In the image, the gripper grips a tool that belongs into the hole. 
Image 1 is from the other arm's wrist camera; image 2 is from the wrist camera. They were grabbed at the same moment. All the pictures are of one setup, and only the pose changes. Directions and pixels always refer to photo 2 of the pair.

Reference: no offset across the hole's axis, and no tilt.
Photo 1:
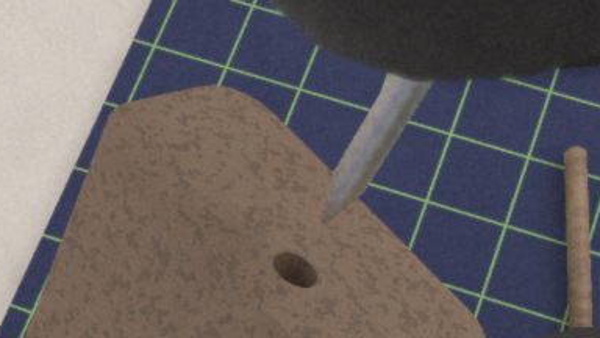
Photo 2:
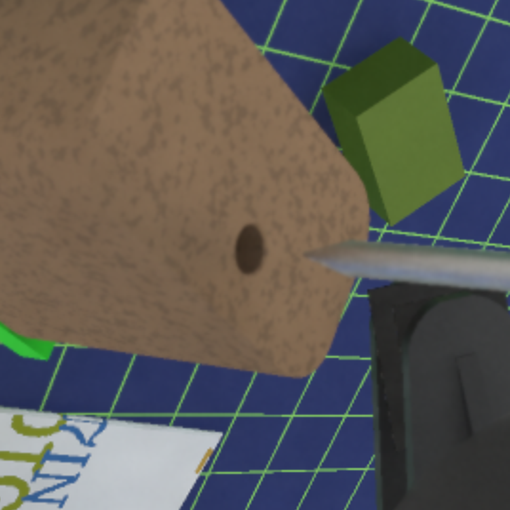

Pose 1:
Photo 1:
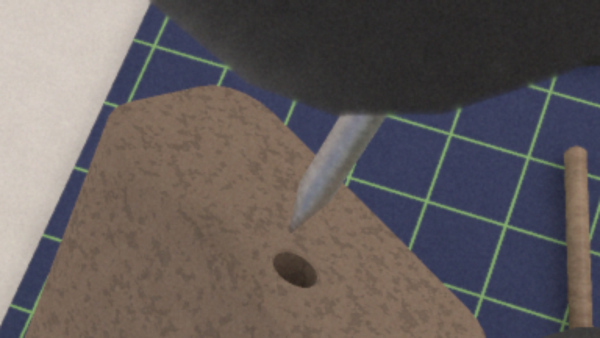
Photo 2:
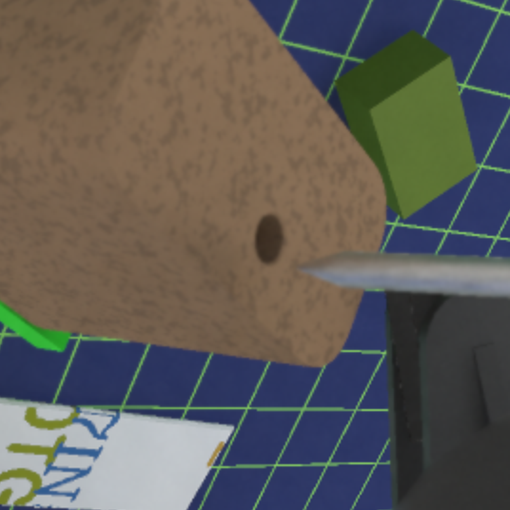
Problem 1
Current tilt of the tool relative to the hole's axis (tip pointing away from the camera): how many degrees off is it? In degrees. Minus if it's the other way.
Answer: -2
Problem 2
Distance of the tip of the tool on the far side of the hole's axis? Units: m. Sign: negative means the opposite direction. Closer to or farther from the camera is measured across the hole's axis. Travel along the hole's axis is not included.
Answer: -0.0031
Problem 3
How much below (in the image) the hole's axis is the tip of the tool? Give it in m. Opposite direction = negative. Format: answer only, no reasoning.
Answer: +0.0031
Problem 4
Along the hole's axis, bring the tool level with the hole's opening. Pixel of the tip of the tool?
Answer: x=254, y=262
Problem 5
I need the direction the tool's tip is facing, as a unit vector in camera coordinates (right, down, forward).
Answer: [-0.83, -0.06, 0.55]
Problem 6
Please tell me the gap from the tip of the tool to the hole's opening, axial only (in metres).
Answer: 0.0065 m

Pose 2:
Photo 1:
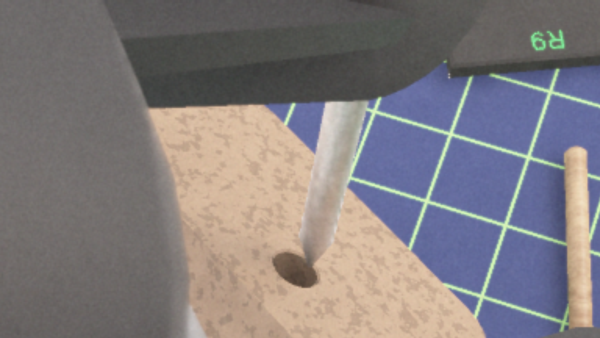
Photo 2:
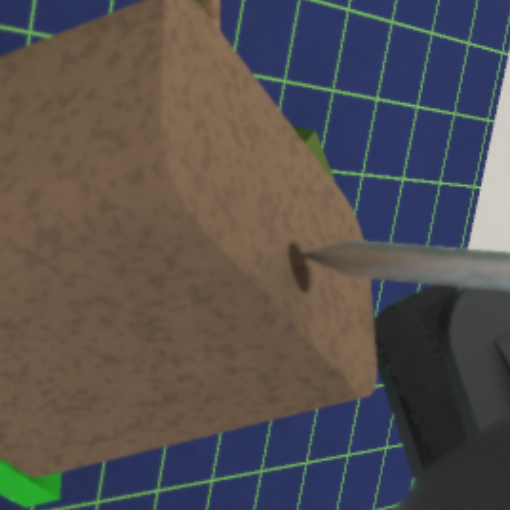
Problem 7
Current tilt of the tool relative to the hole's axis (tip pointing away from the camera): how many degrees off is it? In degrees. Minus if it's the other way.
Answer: +16
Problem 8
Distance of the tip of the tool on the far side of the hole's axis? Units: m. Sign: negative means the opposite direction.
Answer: +0.0016
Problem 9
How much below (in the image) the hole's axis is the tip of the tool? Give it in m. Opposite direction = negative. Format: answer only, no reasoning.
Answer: -0.0013
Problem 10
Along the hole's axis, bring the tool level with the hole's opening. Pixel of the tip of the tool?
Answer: x=302, y=254
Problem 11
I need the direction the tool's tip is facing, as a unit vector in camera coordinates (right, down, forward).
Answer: [-0.81, -0.10, 0.57]
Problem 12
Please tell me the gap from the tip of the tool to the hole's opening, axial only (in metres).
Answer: 0.0003 m
